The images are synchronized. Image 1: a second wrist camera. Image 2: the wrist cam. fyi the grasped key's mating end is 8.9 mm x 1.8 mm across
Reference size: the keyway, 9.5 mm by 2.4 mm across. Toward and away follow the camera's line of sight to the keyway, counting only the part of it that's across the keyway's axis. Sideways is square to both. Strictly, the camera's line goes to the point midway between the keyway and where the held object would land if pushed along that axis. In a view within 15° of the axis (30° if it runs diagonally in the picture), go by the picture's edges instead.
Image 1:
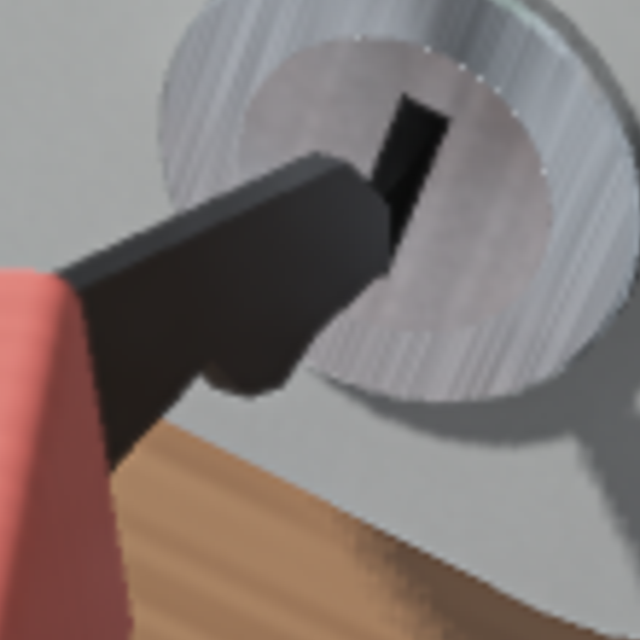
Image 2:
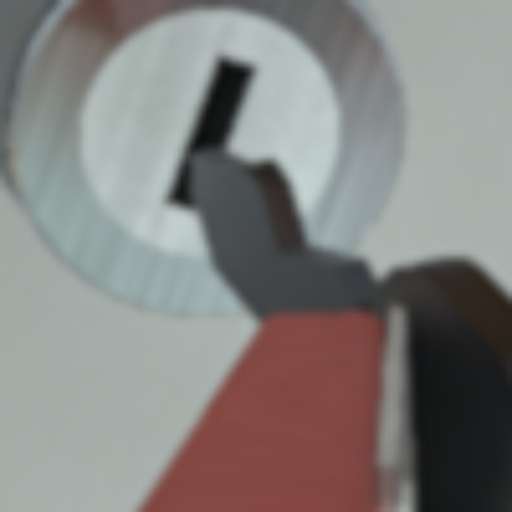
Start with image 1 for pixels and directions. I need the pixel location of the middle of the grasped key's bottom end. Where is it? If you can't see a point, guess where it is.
(373, 231)
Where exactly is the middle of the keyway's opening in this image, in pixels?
(394, 187)
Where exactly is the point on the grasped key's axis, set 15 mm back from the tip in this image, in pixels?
(152, 344)
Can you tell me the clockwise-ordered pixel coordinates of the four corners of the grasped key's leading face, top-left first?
(355, 198), (390, 208), (390, 264), (355, 255)
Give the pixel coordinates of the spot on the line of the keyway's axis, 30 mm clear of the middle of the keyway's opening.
(110, 545)
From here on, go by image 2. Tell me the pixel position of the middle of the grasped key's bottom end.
(206, 172)
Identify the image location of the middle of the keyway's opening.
(210, 135)
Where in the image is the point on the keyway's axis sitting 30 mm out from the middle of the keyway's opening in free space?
(287, 342)
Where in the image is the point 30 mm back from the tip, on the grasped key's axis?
(438, 436)
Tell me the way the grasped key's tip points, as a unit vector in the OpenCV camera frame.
[-0.42, -0.51, 0.75]
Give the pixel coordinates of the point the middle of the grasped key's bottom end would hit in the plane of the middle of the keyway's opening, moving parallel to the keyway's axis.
(196, 143)
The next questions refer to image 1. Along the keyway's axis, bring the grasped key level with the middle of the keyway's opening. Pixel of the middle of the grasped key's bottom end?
(412, 182)
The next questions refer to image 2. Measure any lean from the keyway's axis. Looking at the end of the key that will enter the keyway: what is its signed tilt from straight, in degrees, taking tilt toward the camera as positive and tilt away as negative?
10.8°
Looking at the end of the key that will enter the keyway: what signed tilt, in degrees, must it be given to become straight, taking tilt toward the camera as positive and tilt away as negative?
-10.8°
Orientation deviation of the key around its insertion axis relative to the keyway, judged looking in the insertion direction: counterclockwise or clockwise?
counterclockwise
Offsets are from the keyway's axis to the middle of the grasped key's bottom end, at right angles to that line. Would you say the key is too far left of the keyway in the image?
Yes
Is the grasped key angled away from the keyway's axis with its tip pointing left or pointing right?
Left
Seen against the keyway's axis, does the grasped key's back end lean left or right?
Right
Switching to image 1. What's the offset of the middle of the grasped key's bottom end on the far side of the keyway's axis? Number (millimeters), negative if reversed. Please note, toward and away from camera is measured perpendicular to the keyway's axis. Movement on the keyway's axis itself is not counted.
-0.8
